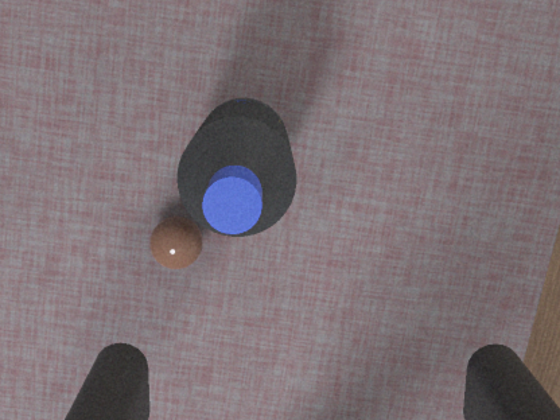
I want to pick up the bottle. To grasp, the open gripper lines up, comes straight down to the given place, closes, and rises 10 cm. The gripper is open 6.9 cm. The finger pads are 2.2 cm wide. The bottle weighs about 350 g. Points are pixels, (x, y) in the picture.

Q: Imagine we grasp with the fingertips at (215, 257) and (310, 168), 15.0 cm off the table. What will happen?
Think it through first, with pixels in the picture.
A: Way in: clear.
The fingers overlap it by 2.9 cm from their tips.
They meet a corner or a slope.
That's too steep for friction to hold.
Answer: It slips out as the fingers close.
